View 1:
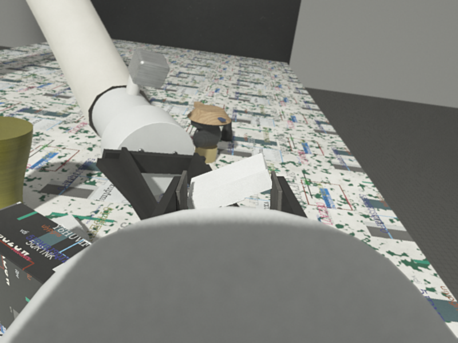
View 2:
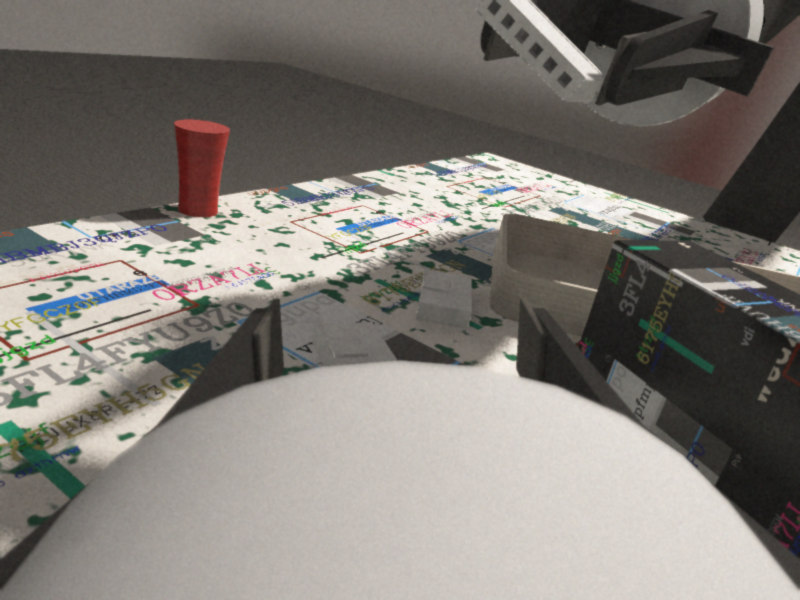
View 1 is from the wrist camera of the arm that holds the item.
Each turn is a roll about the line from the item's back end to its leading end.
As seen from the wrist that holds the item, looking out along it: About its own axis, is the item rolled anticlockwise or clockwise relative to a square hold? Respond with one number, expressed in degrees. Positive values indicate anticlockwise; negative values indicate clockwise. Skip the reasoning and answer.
22
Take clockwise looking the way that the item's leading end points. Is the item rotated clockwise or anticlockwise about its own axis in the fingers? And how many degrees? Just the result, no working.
Anticlockwise, 22°
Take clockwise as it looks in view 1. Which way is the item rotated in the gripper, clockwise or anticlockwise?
Anticlockwise
